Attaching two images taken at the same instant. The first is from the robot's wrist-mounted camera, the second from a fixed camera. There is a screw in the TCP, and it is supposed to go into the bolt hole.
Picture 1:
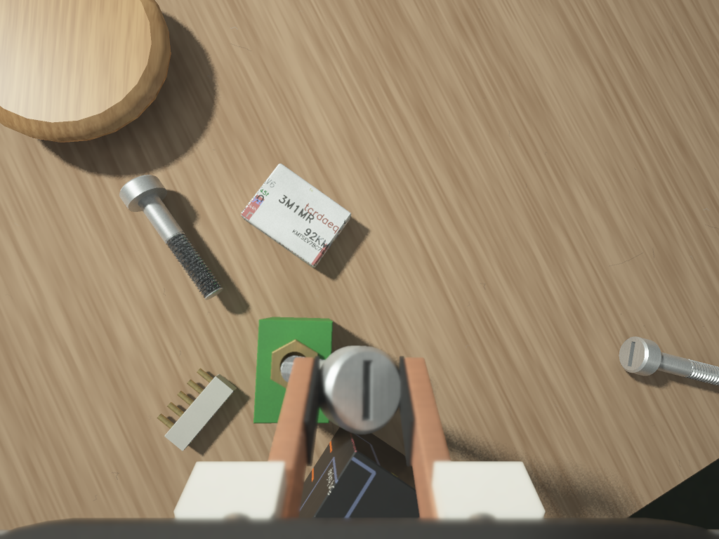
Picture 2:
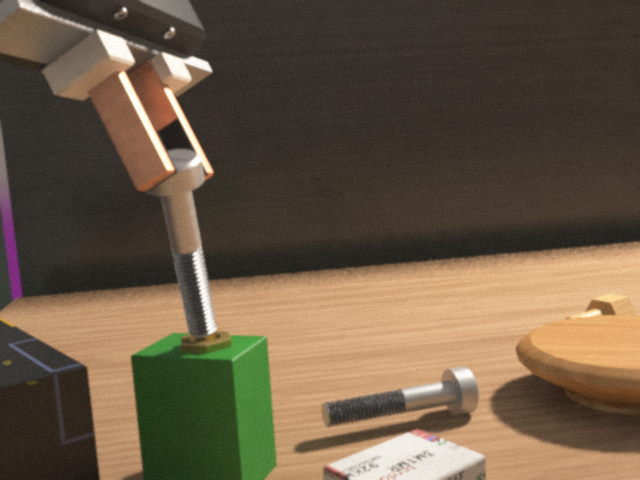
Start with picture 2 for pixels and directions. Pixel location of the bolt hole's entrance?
(205, 337)

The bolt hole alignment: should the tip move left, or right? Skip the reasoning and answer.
Right

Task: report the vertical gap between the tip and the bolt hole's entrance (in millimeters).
3.0

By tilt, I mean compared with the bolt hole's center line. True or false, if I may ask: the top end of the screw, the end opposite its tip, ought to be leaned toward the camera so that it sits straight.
False

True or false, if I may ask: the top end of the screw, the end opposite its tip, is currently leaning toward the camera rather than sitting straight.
True

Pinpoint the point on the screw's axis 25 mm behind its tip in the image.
(192, 278)

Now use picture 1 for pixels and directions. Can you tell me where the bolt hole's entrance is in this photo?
(294, 366)

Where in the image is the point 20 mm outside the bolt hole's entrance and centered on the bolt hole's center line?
(291, 373)

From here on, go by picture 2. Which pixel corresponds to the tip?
(202, 330)

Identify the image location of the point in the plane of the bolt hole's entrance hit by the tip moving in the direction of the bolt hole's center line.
(203, 337)

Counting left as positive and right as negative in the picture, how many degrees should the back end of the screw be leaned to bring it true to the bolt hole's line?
-5°

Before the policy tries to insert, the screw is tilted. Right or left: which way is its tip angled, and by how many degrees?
Right, 5 degrees

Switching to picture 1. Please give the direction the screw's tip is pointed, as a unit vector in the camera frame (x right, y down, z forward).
[-0.41, 0.15, 0.90]

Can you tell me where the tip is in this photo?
(293, 369)

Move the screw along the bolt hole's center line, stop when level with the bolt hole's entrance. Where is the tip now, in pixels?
(294, 368)

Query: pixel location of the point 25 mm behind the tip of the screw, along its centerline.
(310, 374)

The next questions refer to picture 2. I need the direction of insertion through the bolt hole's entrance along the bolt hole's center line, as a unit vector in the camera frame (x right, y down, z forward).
[0.06, 0.99, 0.15]

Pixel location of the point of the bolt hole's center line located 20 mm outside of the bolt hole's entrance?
(201, 290)

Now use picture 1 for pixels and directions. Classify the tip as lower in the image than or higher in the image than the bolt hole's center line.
Lower

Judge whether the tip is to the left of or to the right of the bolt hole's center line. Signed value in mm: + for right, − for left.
-0.1

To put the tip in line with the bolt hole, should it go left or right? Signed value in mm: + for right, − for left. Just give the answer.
+0.1
